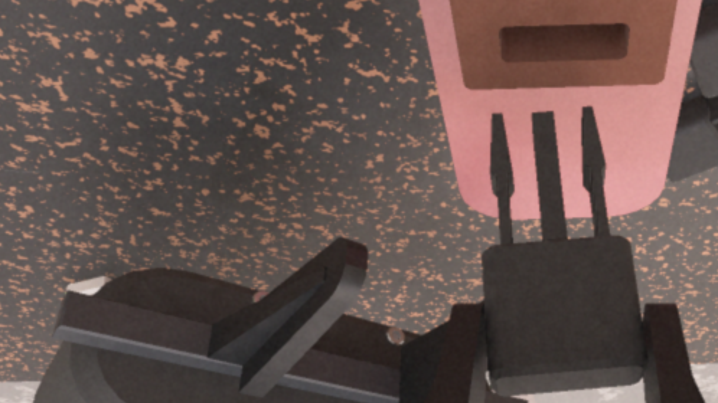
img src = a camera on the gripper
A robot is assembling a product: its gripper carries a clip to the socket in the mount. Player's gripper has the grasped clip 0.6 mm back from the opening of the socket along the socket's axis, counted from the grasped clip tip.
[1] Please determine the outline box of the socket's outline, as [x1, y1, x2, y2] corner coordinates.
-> [497, 22, 630, 62]
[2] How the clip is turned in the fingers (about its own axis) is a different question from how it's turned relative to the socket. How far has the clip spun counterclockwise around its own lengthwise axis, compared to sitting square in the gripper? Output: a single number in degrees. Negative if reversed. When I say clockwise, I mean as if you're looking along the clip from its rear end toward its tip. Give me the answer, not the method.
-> 0.0
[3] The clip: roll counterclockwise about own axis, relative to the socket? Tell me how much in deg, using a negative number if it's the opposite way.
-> 0.0
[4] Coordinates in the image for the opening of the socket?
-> [564, 43]
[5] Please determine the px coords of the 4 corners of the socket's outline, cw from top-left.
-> [497, 26], [630, 22], [626, 59], [501, 62]
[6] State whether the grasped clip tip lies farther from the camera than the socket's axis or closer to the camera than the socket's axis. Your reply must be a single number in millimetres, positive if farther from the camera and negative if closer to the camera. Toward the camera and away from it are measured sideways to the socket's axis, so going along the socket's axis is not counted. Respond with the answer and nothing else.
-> 17
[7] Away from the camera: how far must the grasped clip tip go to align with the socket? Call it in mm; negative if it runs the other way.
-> -17
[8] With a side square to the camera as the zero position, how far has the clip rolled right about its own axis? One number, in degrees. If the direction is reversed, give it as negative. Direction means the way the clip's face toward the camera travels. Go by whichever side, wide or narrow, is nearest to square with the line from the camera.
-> 2.3
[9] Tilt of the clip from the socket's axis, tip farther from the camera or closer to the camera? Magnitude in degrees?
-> farther, 0.5 degrees
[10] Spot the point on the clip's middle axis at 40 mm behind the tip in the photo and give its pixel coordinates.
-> [565, 346]
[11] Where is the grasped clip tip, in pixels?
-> [542, 122]
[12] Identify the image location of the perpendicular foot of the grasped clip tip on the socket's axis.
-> [564, 46]
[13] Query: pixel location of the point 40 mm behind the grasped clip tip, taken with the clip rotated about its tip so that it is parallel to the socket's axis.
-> [550, 348]
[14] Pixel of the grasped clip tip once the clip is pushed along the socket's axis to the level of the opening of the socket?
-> [542, 119]
